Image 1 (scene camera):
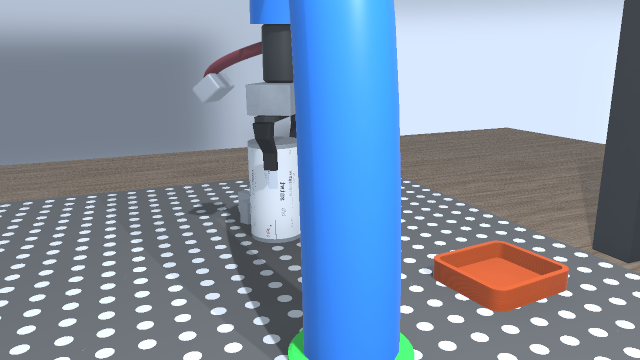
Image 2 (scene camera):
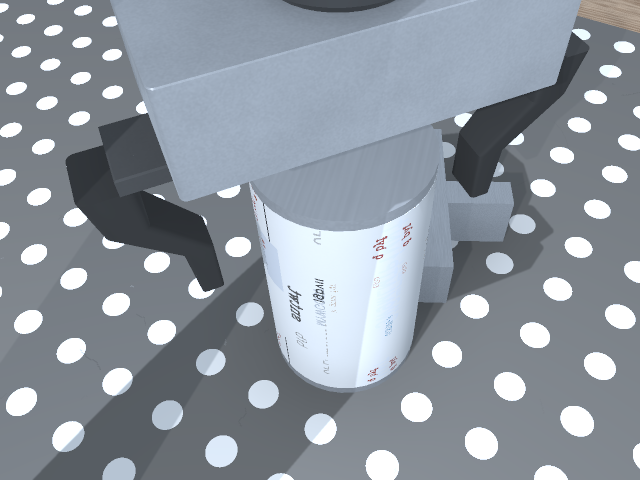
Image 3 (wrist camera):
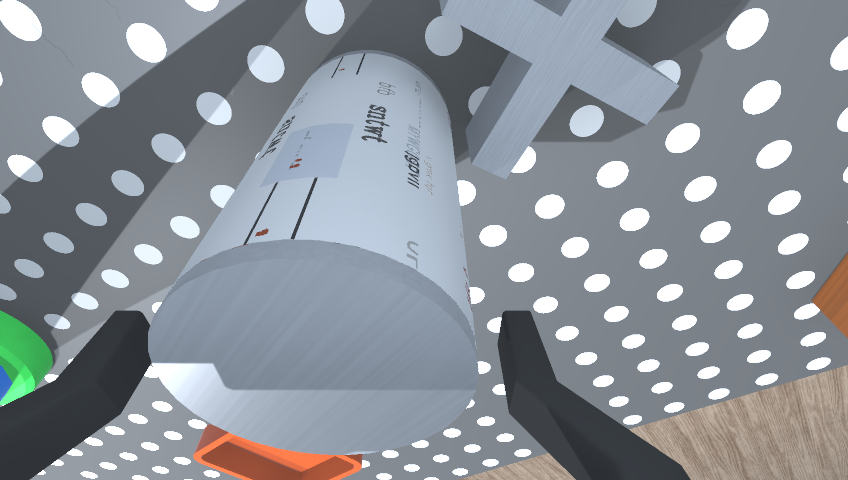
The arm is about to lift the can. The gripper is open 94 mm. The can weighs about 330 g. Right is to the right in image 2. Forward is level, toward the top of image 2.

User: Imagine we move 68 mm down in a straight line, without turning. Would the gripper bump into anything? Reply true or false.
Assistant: true
